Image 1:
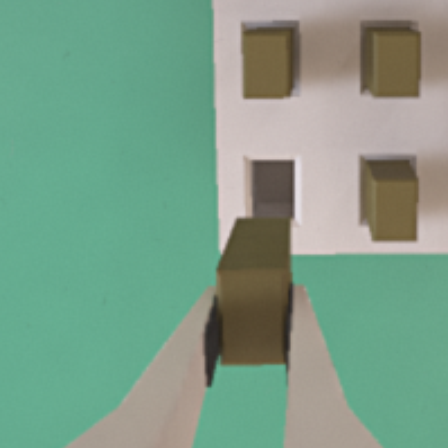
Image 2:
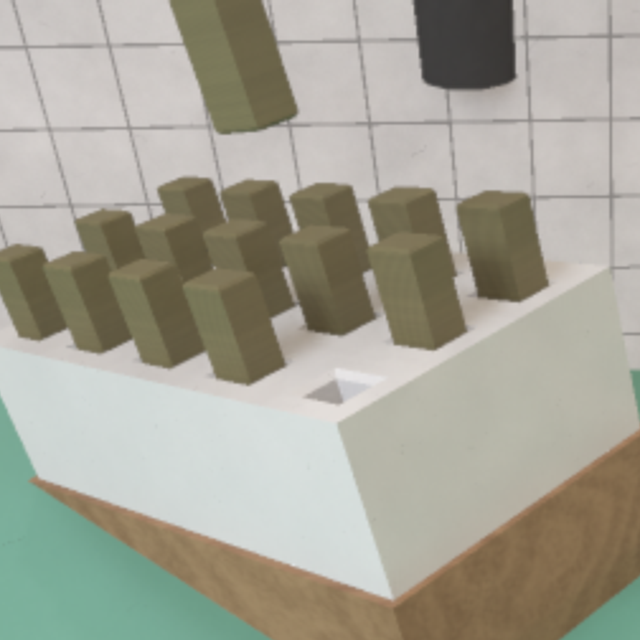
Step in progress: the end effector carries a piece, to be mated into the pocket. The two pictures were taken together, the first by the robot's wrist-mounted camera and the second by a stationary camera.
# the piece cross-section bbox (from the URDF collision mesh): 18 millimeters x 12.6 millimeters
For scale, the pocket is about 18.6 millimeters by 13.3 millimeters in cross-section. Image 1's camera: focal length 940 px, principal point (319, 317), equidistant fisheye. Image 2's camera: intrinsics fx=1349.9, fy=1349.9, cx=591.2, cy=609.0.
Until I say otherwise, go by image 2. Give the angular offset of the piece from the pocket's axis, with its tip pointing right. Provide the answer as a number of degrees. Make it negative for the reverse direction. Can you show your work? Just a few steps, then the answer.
Tip at (258, 126)
20 mm back along its center line: (228, 39)
If it were straight, that would be at (230, 39)
The difference has a component of 2.2 px left
At about 4.31 px/mm, that's 2.2 / 4.31 = 0.5 mm
Its back end leans asin(0.5 / 20) = 1° that way, so its tip points right
Answer: 1

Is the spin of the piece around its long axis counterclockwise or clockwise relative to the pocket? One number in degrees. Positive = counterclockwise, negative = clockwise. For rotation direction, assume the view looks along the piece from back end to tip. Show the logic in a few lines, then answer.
Across its tip, its midline runs from (240, 133) to (275, 119)
Matched to the pocket, that would run from (240, 133) to (275, 119)
So it's rolled about 0°
Answer: 0

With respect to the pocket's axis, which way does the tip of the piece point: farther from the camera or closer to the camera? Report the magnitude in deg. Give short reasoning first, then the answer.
If it were straight, the piece would be seen about 80° from end-on
It's seen about 83° from end-on
Its back end leans 83 - 80 = 3° farther from the camera, so its tip points closer to the camera
Answer: Closer, 3°

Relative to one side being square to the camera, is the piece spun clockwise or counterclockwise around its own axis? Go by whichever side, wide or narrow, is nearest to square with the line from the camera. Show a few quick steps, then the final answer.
Across its tip, its midline runs from (240, 133) to (275, 119)
Square to the camera, that would run from (236, 132) to (279, 120)
So it's rolled about 34° counterclockwise
Answer: Counterclockwise
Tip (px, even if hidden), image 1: (264, 254)
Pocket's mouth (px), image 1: (272, 191)
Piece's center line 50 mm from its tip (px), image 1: (253, 314)
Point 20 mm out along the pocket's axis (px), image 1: (270, 205)
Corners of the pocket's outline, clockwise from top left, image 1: (250, 161), (294, 160), (295, 220), (251, 221)
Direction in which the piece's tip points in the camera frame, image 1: [-0.01, -0.28, 0.96]
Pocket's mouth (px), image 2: (336, 385)
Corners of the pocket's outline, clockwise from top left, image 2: (296, 391), (334, 371), (377, 379), (340, 400)
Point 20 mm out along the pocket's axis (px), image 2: (314, 315)
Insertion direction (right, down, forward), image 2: [0.19, 0.83, 0.52]
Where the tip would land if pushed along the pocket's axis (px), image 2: (340, 385)
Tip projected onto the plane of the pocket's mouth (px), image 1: (275, 192)
